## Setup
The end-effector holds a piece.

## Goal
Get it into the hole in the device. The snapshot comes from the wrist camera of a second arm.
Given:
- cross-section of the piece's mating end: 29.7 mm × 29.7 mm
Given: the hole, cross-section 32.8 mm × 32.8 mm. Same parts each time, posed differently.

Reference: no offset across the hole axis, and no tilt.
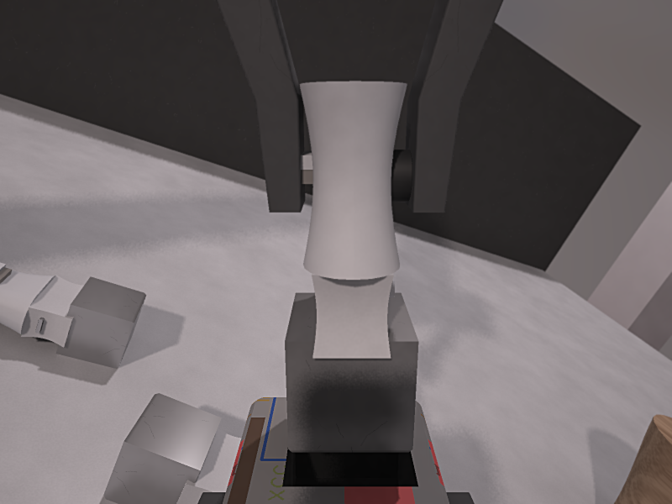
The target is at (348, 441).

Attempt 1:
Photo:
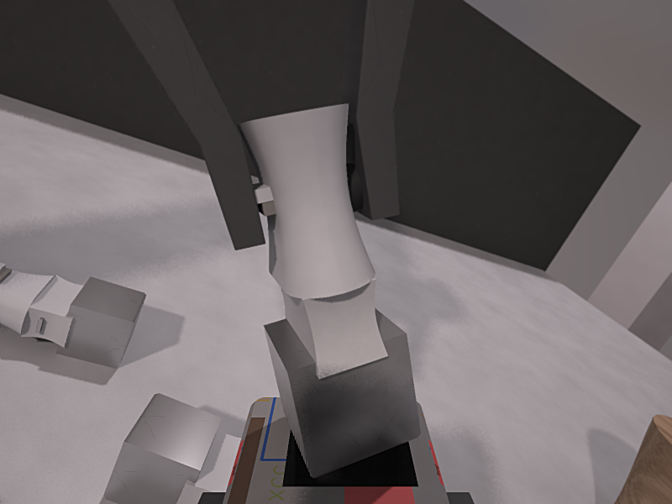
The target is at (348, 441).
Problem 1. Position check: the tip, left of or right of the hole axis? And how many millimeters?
Left, 0.2 mm
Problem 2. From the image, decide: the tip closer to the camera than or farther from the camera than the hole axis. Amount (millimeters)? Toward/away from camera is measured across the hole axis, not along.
Farther, 2.2 mm
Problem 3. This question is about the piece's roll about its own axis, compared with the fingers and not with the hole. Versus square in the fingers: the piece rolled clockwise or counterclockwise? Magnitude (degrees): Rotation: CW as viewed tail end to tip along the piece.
Counterclockwise, 6°

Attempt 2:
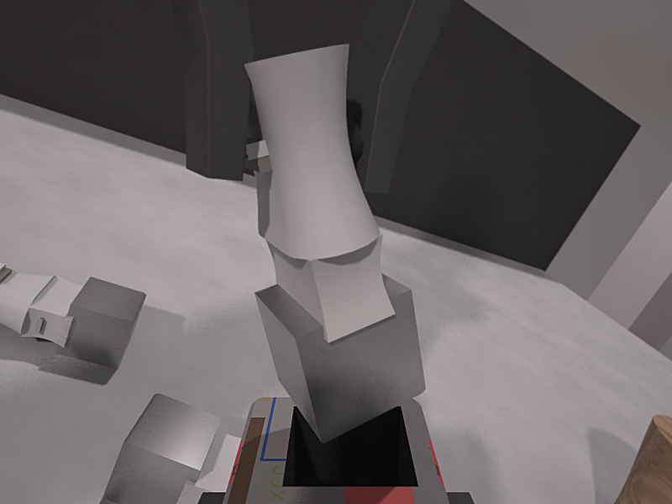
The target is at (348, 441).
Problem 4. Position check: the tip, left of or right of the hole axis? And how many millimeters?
Left, 0.1 mm
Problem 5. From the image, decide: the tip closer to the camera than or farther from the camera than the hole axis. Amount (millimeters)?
Farther, 2.6 mm
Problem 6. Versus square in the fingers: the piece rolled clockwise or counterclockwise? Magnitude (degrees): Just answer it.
Clockwise, 5°

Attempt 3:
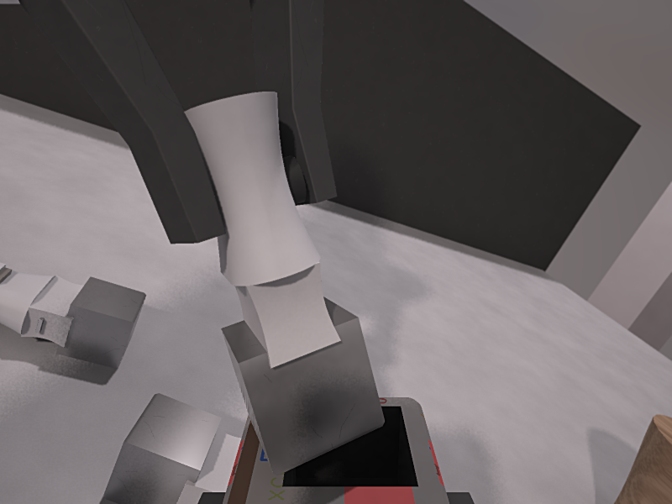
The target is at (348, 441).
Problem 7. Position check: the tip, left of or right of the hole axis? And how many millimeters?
Left, 9.5 mm
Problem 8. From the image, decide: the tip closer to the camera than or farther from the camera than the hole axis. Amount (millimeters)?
Farther, 0.2 mm
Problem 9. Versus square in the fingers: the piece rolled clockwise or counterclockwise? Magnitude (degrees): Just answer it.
Clockwise, 19°

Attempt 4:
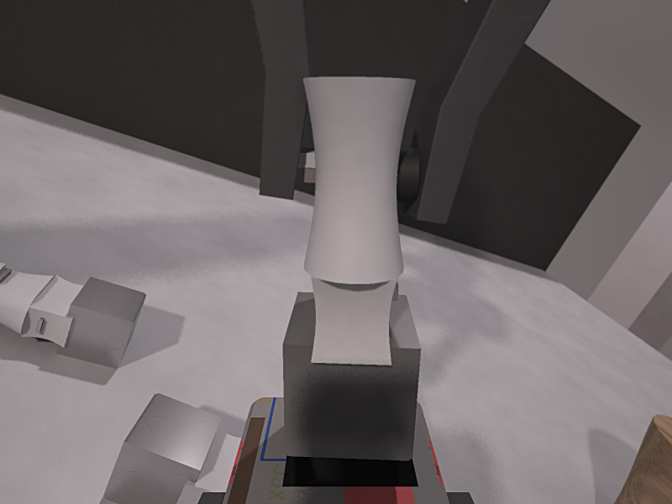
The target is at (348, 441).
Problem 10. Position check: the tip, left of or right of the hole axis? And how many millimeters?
0.0 mm
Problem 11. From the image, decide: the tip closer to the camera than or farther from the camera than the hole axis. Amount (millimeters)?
Closer, 2.9 mm
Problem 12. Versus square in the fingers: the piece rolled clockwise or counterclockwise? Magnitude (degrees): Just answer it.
Clockwise, 8°

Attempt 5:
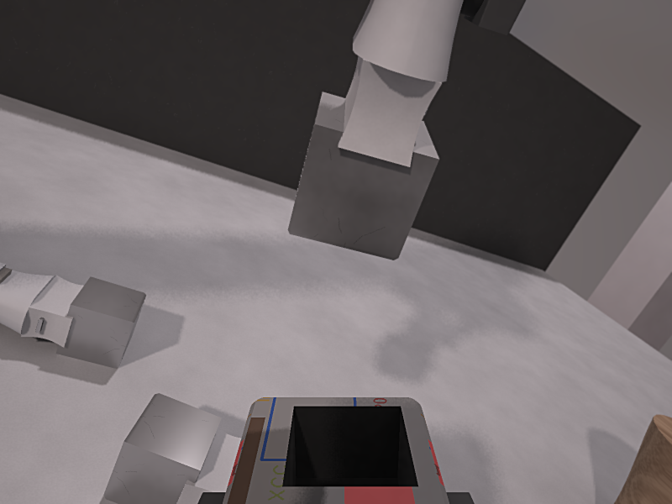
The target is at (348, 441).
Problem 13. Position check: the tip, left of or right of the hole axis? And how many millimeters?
Left, 1.9 mm
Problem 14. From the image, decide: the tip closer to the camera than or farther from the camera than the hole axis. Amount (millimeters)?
Farther, 22.6 mm

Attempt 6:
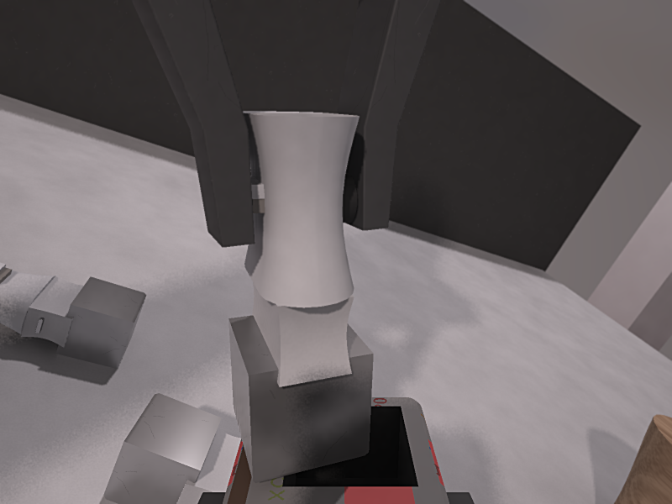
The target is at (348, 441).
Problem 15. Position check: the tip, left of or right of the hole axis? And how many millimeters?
Left, 14.2 mm
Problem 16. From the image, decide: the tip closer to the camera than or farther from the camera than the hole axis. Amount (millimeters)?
Farther, 0.9 mm
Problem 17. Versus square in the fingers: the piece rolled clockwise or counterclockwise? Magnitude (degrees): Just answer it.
Clockwise, 5°

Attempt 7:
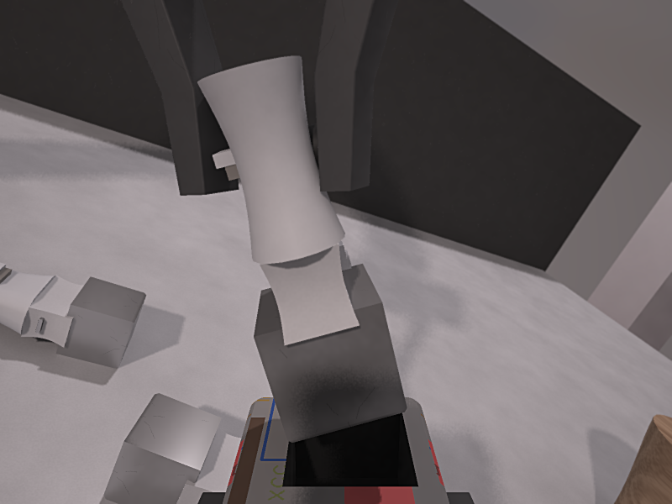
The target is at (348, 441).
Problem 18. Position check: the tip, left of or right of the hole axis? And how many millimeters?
Left, 1.8 mm
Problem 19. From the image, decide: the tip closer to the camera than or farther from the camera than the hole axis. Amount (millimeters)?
Farther, 2.2 mm
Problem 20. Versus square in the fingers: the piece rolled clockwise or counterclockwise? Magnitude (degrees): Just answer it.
Counterclockwise, 23°
